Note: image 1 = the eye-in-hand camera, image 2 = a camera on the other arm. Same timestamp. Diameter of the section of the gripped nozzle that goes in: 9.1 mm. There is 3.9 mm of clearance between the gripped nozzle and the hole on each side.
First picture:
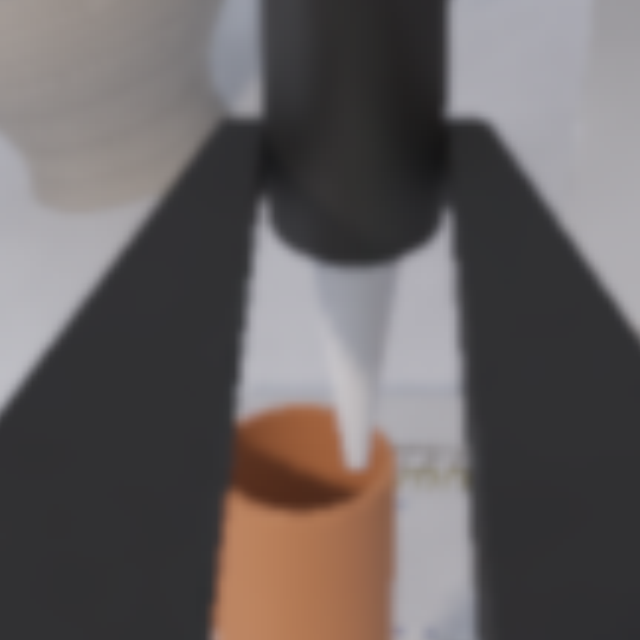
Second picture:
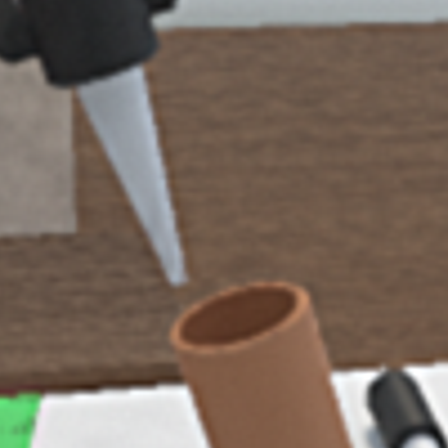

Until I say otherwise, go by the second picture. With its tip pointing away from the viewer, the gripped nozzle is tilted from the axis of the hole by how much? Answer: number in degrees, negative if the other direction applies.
-6

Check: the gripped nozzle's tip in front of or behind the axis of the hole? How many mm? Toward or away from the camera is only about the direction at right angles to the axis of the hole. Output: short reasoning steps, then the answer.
The second picture: tip at [179, 282], hole at [238, 315]
The first picture: tip at [357, 462], hole at [302, 458]
Let g be the gap along the axis, d the offset away from the second picture's camera, and s the offset to the right in the second picture
s ≈ -6.1 mm
In the second picture it looks 6.7 mm out along the axis: 0.91 g + 0.41 d + 0.01 s = 6.7
In the first picture it looks -0.5 mm out along the axis: 0.78 g - 0.62 d + 0.08 s = -0.5
Solving: g = 4.7 mm, d = 6.0 mm
Answer: behind, 6.0 mm

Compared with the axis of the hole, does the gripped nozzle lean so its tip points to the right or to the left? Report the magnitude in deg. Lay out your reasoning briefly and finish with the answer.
Tip at [179, 282]
30 mm back along its center line: [106, 71]
If it were straight, that would be at [108, 75]
The difference has a component of 1.2 px to the left
At about 7.81 px/mm, that's 1.2 / 7.81 = 0.2 mm
Its back end leans asin(0.2 / 30) = 0° that way
Answer: 0°

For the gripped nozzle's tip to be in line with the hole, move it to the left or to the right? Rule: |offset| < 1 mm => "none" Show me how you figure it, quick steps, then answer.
Tip at [179, 282], hole at [238, 315]
Gap along the axis ≈ 4.7 mm
Pushed straight in, it lands at [189, 312]
Its miss has a component of 45.0 px to the left
Scale that way ≈ 7.39 px/mm
Offset = 45.0 / 7.39 = 6.1 mm
Answer: right

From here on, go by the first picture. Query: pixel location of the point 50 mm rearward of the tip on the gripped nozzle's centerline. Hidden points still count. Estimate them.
[354, 24]

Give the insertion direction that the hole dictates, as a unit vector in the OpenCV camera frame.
[0.00, 0.91, 0.40]

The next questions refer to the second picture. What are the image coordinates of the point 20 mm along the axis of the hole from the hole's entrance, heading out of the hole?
[193, 180]

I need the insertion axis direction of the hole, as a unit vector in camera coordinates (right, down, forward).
[0.26, 0.86, 0.44]

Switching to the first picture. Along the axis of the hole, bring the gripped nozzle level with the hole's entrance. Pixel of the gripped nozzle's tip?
[356, 499]
